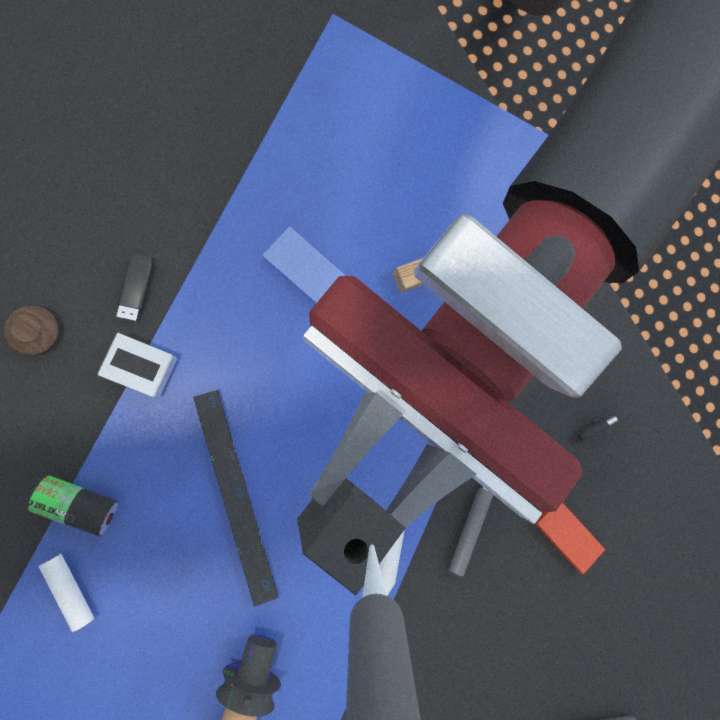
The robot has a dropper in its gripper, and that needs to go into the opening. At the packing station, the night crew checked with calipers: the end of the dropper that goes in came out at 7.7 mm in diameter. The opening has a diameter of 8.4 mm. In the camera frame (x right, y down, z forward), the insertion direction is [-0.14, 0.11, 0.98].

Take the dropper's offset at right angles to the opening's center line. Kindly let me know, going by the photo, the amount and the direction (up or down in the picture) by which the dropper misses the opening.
Up, 3.9 mm

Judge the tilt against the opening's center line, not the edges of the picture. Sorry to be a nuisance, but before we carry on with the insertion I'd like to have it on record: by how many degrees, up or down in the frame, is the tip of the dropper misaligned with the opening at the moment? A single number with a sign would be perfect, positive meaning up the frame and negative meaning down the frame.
+6°

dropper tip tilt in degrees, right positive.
8

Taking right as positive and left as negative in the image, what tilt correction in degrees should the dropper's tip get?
-8°

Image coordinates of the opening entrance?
(356, 551)

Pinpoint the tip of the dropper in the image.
(371, 547)

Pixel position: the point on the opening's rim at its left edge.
(343, 551)

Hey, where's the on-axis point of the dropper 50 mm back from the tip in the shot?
(376, 621)

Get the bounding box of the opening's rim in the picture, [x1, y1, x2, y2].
[343, 538, 368, 564]

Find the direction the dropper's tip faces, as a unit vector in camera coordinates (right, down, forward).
[0.00, 0.00, 1.00]

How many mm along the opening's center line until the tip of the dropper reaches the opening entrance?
Unclear from nearly end-on: roughly 0 to 17 mm. A side view would help.

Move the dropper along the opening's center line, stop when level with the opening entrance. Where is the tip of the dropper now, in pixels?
(366, 539)

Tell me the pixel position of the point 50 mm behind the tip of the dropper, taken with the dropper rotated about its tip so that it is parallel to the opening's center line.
(407, 596)

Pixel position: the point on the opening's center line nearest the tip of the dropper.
(361, 560)
